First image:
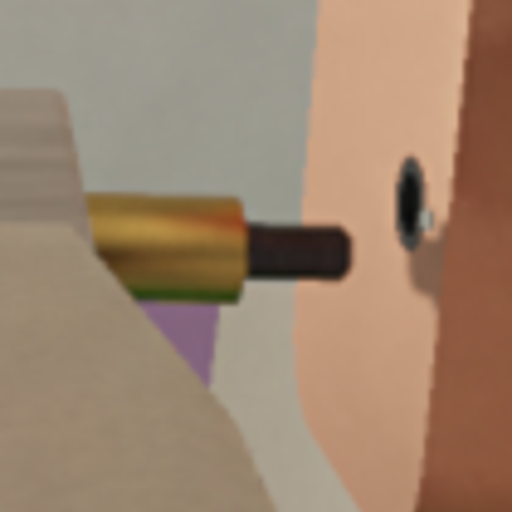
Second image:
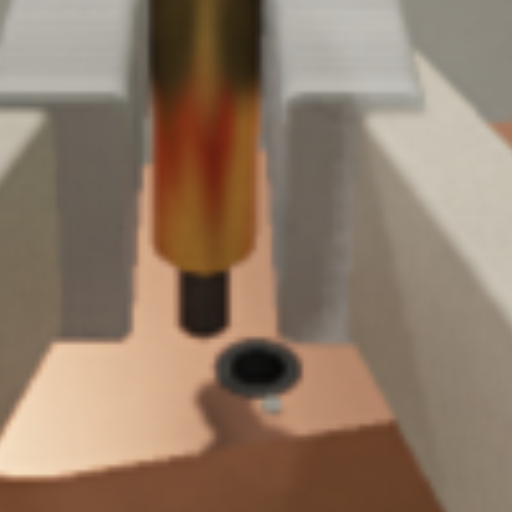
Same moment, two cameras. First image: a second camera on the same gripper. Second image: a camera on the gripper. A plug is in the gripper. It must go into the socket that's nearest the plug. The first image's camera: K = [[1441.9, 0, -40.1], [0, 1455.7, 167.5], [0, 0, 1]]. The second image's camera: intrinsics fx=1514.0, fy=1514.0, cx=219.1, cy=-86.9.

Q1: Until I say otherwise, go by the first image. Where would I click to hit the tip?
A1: (348, 253)
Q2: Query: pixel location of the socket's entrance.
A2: (410, 204)
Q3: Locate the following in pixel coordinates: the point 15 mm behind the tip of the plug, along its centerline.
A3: (193, 249)
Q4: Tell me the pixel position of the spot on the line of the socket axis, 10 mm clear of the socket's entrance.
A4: (304, 201)
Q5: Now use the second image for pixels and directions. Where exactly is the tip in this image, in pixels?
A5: (203, 327)
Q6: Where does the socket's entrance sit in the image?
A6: (257, 368)
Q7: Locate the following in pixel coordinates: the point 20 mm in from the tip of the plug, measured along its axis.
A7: (204, 163)
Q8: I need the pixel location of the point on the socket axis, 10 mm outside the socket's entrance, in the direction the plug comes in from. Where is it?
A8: (259, 290)
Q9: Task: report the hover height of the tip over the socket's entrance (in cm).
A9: 0.49
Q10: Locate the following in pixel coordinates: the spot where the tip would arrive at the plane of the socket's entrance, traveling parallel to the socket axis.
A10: (203, 365)
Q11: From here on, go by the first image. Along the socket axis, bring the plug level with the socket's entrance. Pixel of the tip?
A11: (399, 255)
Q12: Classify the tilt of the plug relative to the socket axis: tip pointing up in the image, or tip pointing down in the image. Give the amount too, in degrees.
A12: 0 degrees
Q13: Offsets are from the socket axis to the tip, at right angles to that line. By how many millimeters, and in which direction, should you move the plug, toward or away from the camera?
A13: 2.9 mm toward the camera
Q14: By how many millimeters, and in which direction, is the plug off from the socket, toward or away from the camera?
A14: 2.9 mm away from the camera
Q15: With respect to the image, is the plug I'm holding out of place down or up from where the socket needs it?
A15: down
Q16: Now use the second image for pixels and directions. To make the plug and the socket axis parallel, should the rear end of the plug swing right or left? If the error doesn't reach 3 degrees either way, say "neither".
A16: neither
